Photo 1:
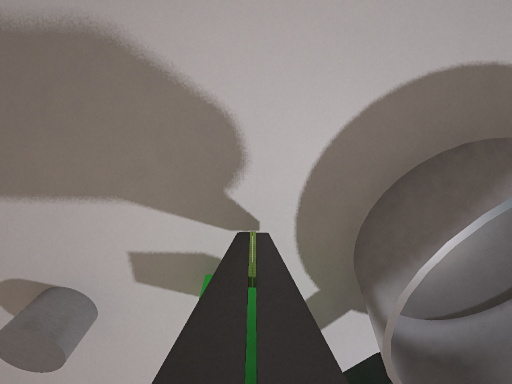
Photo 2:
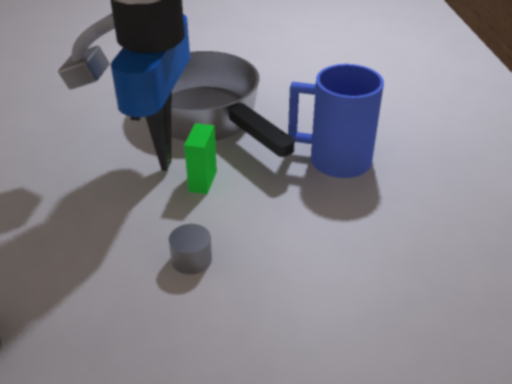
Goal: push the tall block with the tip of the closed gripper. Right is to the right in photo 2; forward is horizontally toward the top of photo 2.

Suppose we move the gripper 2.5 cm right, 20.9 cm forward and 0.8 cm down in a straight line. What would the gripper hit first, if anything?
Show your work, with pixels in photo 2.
Path of the gripper's tip: (166, 167) to (201, 80)
Height above the table: 0.6 cm to -0.2 cm
After 3.6 cm, a finger hits the pan at (178, 108).
Answer: The pan
